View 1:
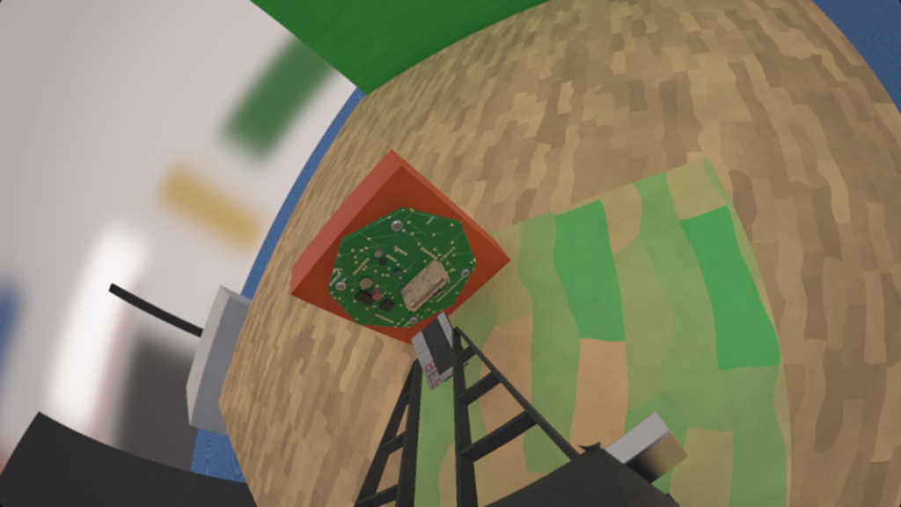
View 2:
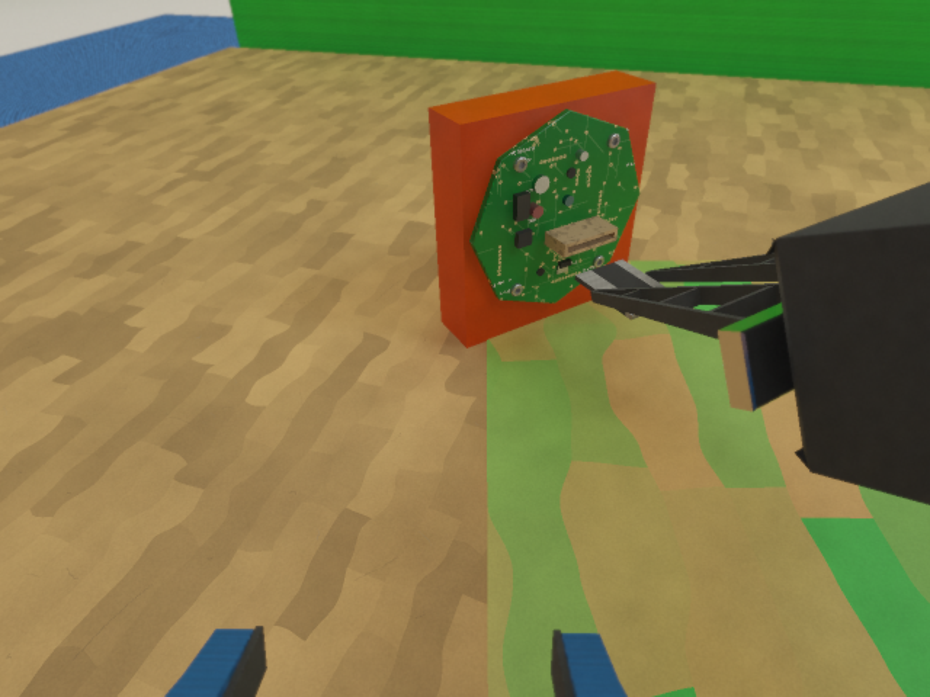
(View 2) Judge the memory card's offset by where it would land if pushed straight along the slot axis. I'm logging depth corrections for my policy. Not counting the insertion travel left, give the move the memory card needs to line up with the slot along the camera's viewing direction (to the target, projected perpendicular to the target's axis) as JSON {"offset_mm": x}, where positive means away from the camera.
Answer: {"offset_mm": 5.4}
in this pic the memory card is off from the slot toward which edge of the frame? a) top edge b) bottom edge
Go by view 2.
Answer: b
